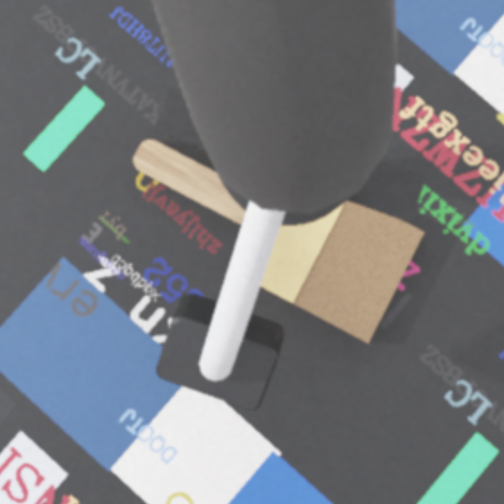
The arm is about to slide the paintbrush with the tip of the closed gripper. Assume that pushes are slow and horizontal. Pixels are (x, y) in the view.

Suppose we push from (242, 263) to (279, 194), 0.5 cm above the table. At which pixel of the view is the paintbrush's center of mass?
(295, 234)

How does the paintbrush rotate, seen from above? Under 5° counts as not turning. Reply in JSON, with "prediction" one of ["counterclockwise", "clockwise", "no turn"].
{"prediction": "clockwise"}
